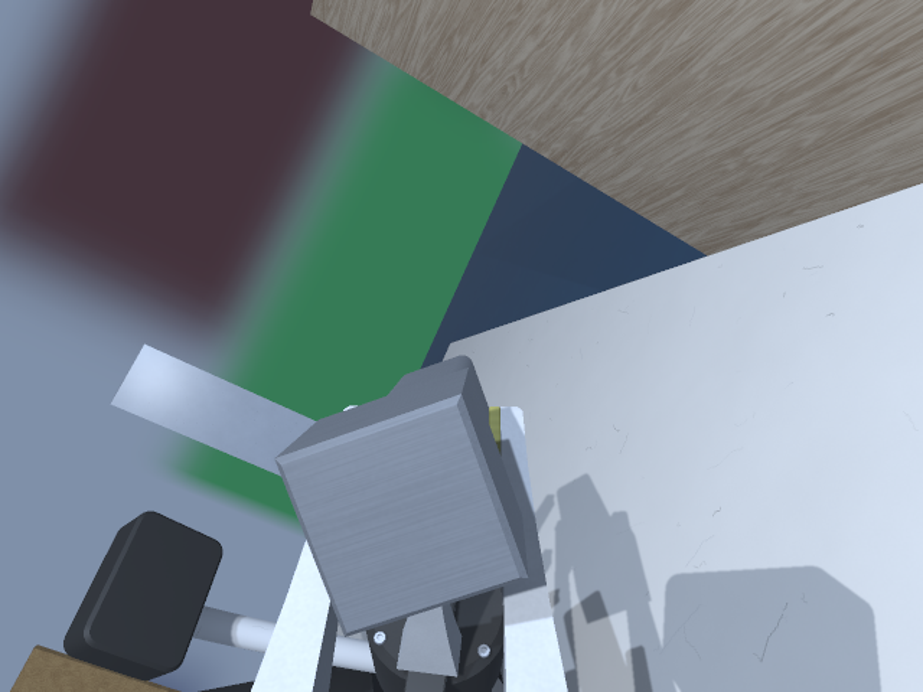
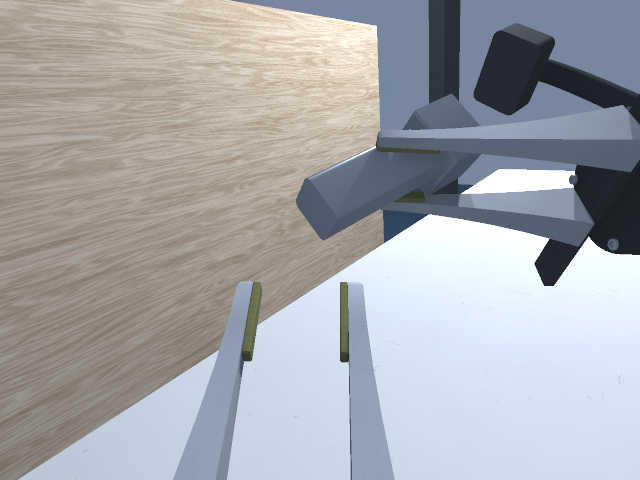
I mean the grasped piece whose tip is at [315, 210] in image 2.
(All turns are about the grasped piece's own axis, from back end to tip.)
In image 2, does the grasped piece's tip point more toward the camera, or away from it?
toward
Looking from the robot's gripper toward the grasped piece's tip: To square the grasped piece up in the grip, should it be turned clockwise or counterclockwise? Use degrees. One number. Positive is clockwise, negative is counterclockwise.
20
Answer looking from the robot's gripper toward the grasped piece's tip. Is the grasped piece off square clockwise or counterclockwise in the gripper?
counterclockwise
